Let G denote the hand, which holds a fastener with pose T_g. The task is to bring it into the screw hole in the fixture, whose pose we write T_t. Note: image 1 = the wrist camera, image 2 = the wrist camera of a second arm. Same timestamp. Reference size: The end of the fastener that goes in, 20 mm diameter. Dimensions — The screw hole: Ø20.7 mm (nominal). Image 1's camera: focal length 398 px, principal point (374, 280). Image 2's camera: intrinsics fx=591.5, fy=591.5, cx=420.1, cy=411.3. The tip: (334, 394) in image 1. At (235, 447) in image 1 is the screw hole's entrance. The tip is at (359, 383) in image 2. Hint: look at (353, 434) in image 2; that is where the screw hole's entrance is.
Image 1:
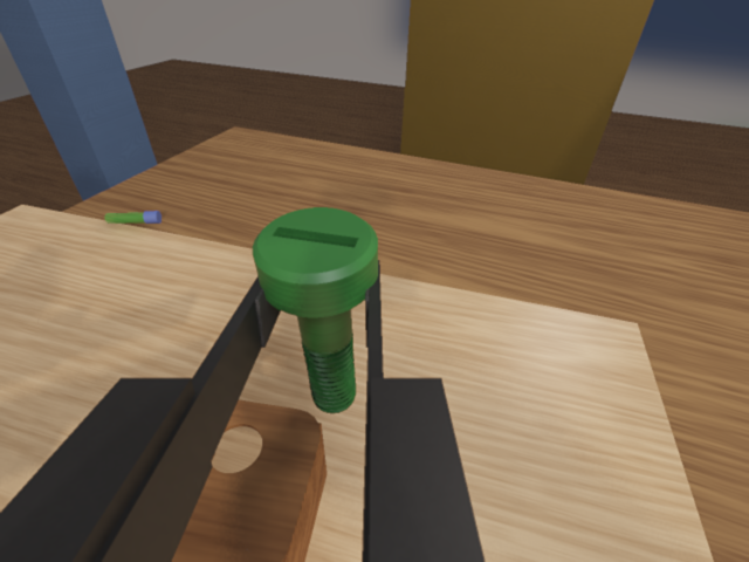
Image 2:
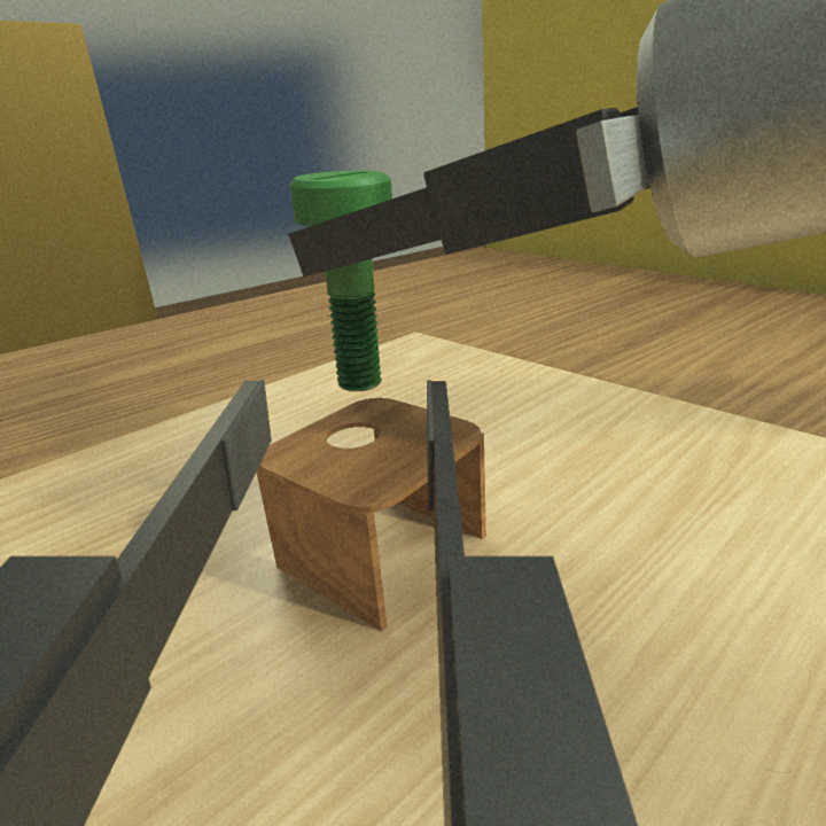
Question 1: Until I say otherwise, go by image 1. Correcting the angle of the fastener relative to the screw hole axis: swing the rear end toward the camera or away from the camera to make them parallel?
Away
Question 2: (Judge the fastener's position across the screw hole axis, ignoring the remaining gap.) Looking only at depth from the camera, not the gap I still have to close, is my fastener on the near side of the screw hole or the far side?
It's on the far side.
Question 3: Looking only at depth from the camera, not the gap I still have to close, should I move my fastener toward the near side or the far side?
Toward the near side.
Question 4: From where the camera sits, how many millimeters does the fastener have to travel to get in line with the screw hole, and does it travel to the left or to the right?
43.5 mm, to the left
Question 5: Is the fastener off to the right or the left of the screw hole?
It's off to the right.
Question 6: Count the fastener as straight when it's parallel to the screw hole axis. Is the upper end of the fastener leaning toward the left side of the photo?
Yes
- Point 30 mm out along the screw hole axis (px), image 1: (219, 404)
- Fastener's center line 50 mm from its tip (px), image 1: (324, 317)
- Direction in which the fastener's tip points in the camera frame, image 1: [0.00, 0.75, 0.67]
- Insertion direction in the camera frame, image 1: [-0.02, 0.77, 0.63]
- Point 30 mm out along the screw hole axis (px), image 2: (343, 359)
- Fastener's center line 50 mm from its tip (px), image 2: (349, 270)
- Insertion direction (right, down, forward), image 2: [0.06, 0.90, 0.43]
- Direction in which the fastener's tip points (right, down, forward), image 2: [0.04, 0.89, 0.46]
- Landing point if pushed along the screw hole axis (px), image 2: (360, 388)
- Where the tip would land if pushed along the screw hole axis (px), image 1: (334, 398)
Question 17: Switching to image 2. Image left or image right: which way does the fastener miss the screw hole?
Image right
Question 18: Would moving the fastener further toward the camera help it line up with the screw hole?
Yes
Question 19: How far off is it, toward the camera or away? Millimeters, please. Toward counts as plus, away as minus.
-44.2 mm
